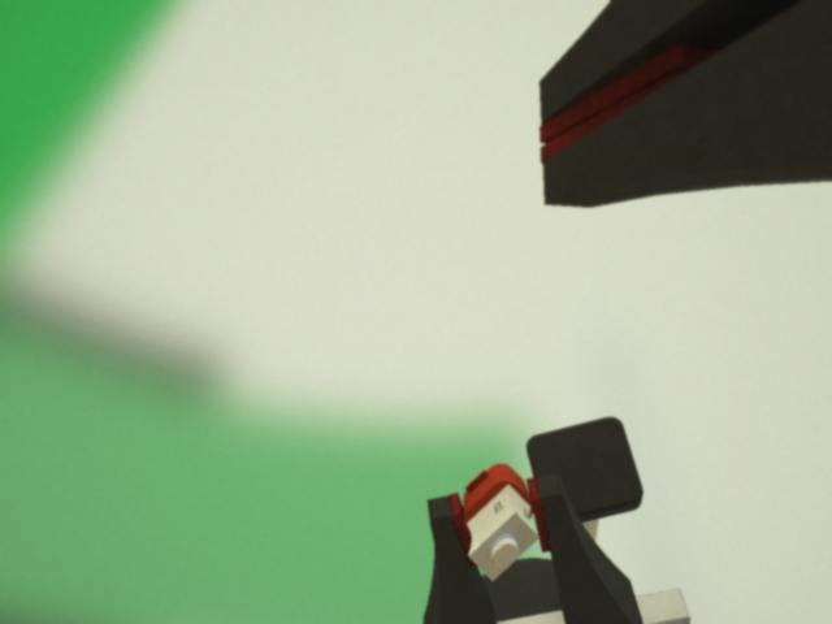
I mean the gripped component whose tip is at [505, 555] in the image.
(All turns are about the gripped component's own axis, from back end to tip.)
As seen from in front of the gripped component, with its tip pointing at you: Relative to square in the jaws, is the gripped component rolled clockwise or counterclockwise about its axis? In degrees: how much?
Counterclockwise, 32°
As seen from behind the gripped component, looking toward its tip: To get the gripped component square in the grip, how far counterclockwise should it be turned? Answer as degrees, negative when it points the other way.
32
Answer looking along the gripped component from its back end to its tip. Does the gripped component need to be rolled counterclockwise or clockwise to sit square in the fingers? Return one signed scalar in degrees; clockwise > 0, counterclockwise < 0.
-32
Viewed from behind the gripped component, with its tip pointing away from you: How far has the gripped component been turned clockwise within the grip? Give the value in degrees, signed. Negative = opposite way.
32
